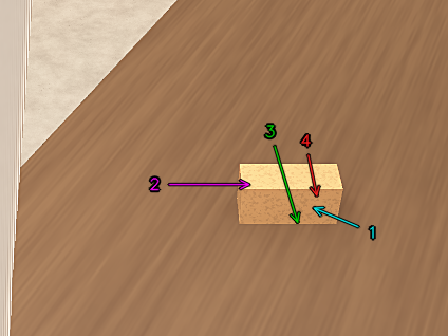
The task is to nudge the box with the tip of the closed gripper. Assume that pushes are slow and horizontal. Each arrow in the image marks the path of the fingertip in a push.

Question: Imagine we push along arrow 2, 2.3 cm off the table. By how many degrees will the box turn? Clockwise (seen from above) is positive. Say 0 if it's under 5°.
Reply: 0
